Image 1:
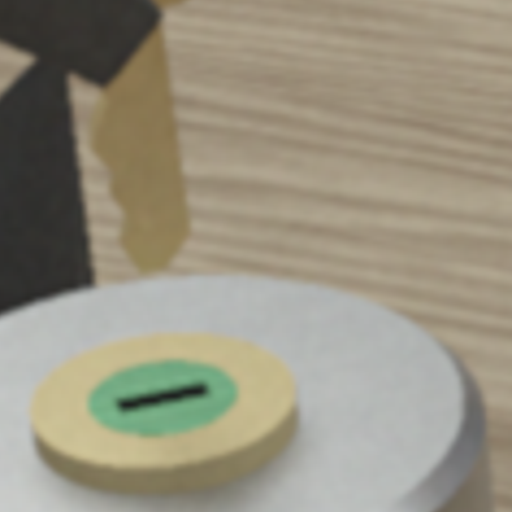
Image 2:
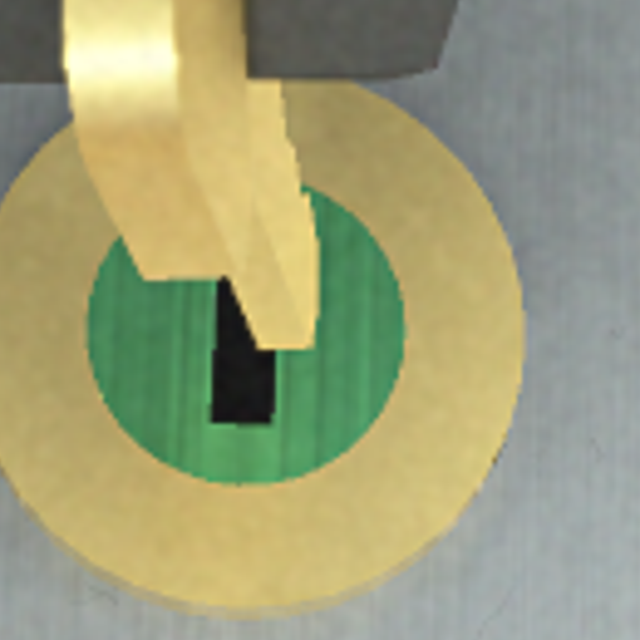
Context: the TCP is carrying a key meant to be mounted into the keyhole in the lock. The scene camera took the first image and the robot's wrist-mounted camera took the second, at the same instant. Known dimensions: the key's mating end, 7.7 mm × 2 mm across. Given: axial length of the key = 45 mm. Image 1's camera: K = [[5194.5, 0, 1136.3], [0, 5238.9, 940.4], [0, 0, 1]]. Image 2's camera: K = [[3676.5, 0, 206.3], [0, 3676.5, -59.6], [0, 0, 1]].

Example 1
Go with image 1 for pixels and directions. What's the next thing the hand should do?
Swing the key's tail end 8 degrees away from the viewer, pivoting on its tip. Roll it 3 degrees clockwise, as seen from its tail end. Move the key 1.9 mm toward the viewer. Then guide it straight in.
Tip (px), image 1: (150, 265)
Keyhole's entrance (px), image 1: (162, 397)
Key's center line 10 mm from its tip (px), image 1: (137, 173)
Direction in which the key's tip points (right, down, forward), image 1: [-0.01, 0.72, 0.69]
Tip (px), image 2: (292, 275)
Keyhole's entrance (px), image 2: (245, 327)
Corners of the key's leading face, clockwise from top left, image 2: (267, 248), (317, 246), (318, 302), (268, 304)
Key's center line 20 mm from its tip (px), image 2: (229, 108)
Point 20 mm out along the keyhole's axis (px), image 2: (250, 202)
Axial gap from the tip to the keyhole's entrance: 12.4 mm
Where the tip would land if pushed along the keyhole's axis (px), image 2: (286, 347)
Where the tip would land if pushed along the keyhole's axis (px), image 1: (166, 387)
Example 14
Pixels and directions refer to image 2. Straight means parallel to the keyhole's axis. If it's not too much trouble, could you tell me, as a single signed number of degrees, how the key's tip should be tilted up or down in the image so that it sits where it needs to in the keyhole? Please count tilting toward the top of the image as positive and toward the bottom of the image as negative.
+2°
